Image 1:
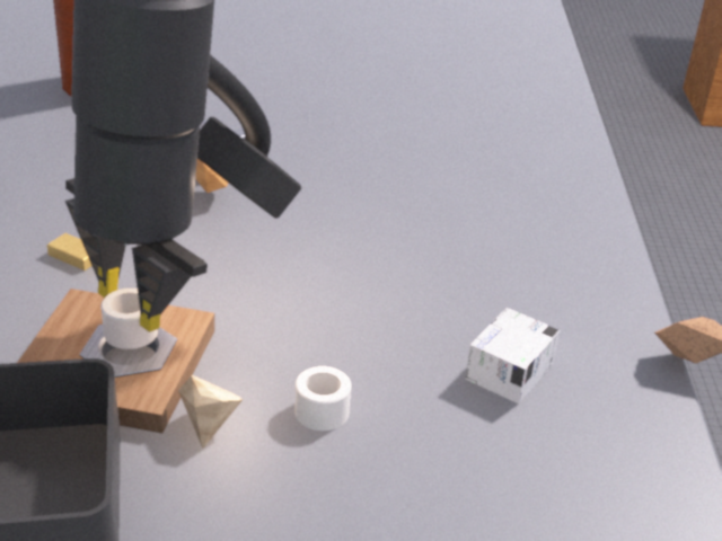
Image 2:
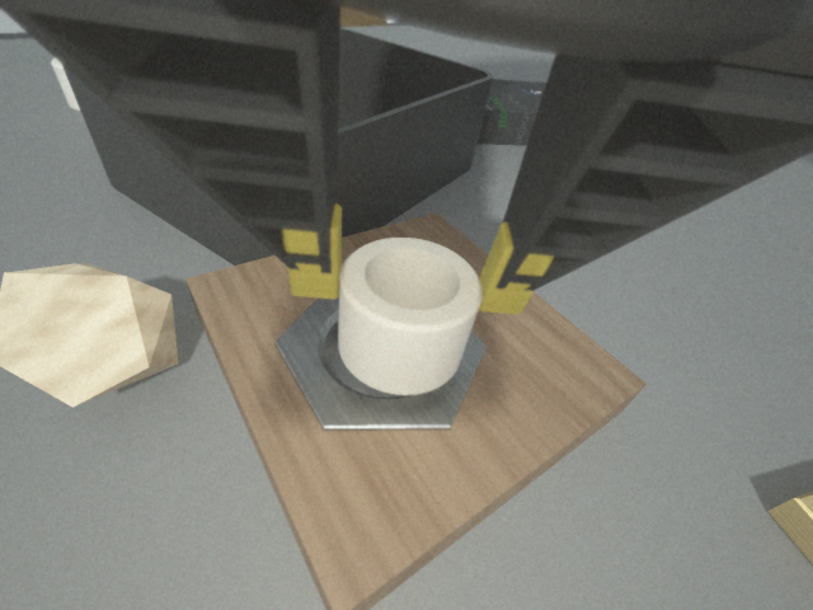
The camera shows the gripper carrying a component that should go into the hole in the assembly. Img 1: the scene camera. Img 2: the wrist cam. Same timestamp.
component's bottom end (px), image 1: x=130, y=332
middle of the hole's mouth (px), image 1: x=129, y=345
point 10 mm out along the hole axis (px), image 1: x=127, y=331
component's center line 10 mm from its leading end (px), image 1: x=129, y=317
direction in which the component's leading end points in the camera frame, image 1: [-0.05, 0.82, 0.57]
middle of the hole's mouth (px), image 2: x=384, y=342
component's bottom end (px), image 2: x=400, y=342
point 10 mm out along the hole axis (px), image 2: x=388, y=314
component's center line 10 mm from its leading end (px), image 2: x=406, y=311
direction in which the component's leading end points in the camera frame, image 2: [-0.13, 0.72, 0.68]
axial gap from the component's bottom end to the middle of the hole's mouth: 5.1 mm
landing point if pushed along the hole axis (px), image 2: x=398, y=356
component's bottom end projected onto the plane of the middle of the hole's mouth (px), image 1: x=131, y=339
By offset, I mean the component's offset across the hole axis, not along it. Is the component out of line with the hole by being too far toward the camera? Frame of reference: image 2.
Yes
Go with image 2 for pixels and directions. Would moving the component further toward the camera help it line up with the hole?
No
